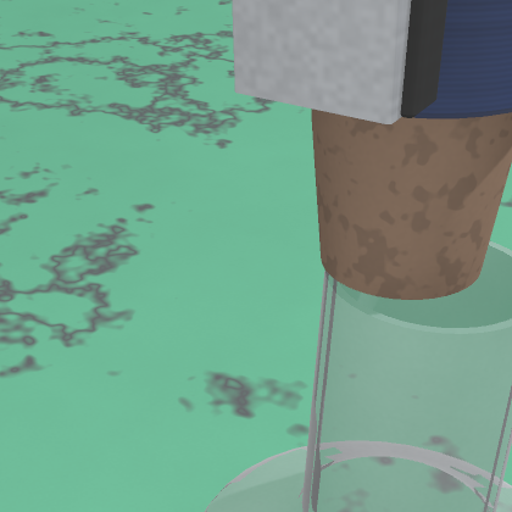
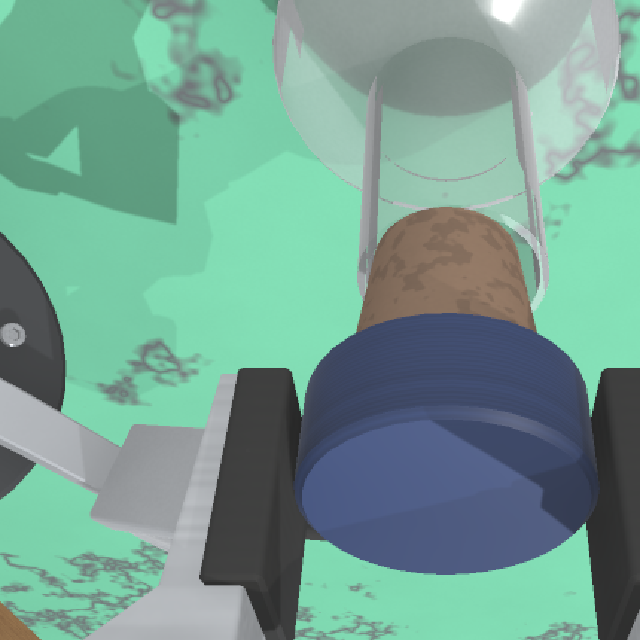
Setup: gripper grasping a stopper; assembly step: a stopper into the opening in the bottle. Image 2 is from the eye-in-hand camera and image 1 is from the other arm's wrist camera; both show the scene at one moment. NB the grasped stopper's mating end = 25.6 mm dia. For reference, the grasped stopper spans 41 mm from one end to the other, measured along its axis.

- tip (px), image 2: (446, 265)
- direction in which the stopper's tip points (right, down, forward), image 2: [0.00, -0.81, 0.59]
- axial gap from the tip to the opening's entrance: 1.4 mm
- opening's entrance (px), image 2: (453, 281)
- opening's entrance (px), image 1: (433, 275)
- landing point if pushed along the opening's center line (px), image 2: (446, 259)
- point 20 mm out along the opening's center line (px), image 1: (457, 133)
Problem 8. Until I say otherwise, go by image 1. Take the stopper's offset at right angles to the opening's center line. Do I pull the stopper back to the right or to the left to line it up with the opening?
right
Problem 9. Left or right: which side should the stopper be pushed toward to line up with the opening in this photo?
right
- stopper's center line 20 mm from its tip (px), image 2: (446, 369)
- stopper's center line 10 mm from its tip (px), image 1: (407, 191)
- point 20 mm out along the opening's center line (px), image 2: (456, 385)
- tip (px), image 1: (400, 259)
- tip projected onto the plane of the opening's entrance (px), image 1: (399, 269)
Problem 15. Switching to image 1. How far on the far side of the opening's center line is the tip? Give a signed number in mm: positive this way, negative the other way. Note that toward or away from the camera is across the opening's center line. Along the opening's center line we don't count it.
0.6
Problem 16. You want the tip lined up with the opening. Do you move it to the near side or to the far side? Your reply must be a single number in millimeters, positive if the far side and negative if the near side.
-0.6
